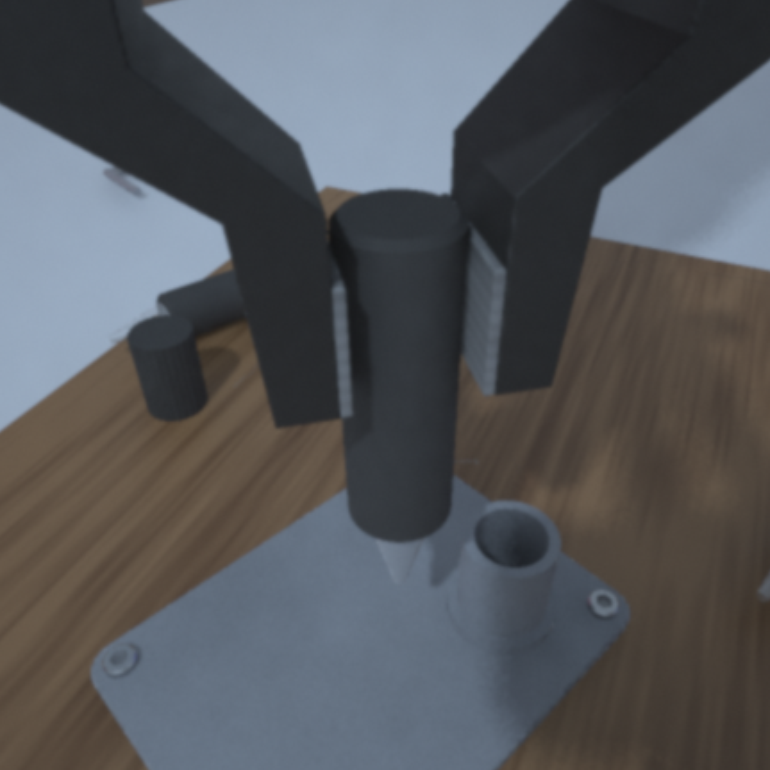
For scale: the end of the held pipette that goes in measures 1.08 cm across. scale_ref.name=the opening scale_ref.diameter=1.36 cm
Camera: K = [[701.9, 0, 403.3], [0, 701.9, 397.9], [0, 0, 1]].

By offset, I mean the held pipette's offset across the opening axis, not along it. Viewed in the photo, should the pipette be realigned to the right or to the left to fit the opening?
Right

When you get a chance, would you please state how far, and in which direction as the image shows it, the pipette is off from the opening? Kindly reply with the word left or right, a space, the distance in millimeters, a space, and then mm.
left 18.6 mm

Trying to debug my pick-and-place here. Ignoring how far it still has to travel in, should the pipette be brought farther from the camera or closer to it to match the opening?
Farther
